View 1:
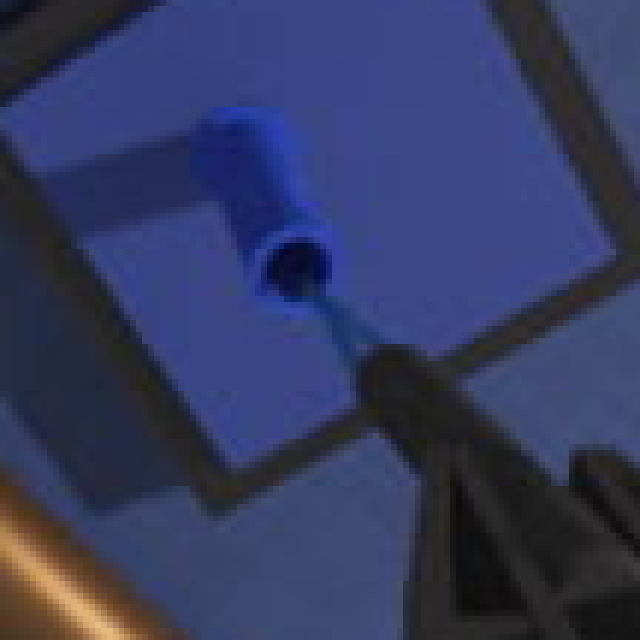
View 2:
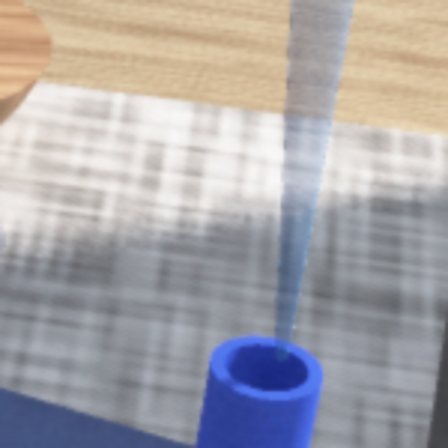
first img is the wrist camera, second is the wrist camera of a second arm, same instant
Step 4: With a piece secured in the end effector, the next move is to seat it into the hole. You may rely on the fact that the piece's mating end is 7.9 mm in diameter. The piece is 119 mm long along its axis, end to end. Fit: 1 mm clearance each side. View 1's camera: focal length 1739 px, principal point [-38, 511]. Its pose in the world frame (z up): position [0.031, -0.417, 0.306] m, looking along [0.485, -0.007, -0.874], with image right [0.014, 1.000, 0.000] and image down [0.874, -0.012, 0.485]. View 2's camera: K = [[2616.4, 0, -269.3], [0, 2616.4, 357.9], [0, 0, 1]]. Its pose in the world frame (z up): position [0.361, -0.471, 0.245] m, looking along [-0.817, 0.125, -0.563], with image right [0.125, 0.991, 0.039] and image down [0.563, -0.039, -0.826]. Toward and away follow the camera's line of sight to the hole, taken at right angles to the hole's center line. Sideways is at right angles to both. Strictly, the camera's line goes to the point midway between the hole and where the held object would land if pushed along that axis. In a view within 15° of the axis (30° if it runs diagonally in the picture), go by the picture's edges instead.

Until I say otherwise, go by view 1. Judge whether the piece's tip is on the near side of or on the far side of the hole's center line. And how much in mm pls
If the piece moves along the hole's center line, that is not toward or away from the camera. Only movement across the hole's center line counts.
far side, 1.6 mm
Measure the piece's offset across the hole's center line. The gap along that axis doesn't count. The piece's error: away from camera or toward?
Away from the camera.
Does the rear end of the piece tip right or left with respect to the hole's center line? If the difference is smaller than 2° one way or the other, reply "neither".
right
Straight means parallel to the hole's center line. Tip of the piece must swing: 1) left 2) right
2
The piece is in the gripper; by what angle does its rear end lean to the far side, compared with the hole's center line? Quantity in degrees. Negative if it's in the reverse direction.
-9
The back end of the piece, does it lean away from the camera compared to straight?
No
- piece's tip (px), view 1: [305, 285]
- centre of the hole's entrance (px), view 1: [296, 271]
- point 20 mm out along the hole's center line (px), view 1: [322, 327]
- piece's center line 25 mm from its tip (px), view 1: [342, 325]
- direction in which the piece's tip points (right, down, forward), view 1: [0.00, -0.33, 0.95]
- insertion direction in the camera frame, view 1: [0.00, -0.49, 0.87]
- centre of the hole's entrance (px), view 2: [266, 367]
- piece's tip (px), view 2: [280, 357]
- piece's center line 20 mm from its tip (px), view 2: [299, 195]
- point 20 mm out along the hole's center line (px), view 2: [293, 220]
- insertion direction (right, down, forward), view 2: [-0.04, 0.83, 0.56]
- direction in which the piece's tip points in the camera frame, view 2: [-0.02, 0.91, 0.41]
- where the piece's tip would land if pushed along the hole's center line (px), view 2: [277, 373]
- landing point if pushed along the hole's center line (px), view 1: [303, 279]
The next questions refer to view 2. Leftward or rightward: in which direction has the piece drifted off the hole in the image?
Rightward
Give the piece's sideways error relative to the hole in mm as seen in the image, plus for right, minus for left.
+1.4 mm
